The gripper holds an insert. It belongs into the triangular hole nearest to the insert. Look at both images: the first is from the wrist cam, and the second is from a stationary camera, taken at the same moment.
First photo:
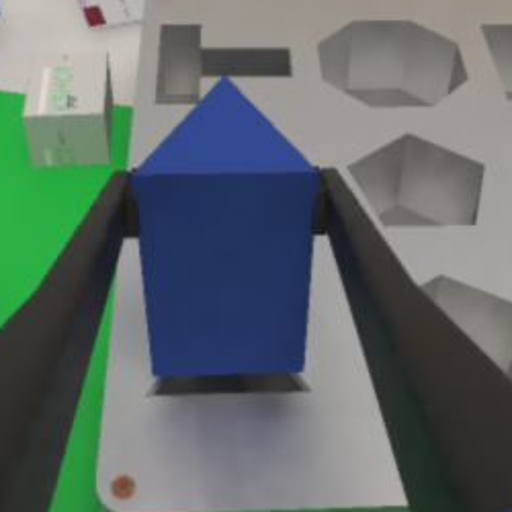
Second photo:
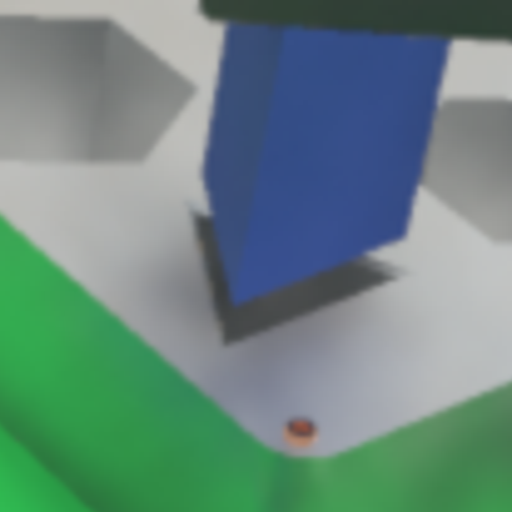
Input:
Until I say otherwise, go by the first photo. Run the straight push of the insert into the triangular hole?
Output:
Yes. It's lined up and straight, so guide it straight in.
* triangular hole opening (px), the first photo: [228, 354]
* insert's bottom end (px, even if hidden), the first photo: [228, 340]
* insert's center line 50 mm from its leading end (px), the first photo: [225, 171]
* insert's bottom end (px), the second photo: [279, 242]
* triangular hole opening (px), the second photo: [274, 271]
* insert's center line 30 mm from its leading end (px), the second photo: [317, 46]
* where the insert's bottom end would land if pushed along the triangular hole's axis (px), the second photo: [273, 271]
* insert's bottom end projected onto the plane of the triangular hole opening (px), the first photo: [228, 353]
